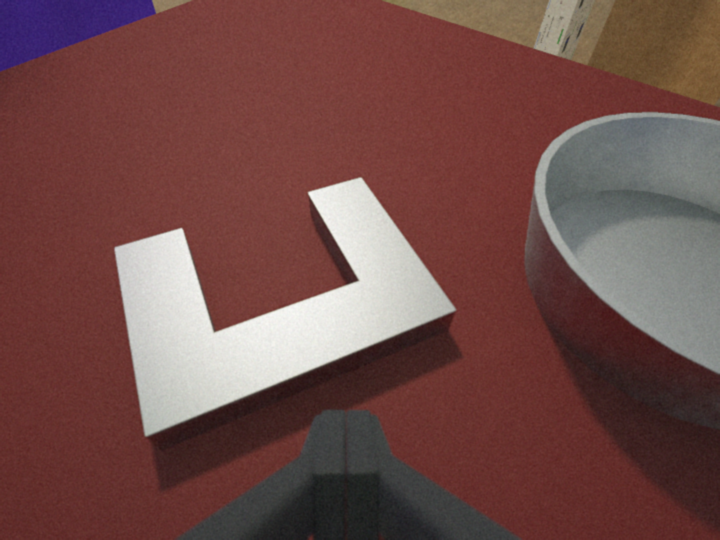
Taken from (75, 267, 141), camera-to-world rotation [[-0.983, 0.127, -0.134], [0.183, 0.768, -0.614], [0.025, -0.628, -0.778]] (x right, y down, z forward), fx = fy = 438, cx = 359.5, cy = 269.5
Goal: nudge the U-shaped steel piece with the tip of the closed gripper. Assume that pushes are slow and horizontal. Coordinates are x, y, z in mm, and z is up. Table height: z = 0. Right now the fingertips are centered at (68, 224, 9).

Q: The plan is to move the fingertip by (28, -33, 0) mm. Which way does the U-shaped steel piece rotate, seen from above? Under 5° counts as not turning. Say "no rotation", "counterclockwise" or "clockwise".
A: clockwise

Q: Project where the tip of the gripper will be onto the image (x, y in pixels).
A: (245, 352)

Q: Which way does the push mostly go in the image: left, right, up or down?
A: left

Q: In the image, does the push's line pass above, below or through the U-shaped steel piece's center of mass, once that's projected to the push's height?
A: Below it
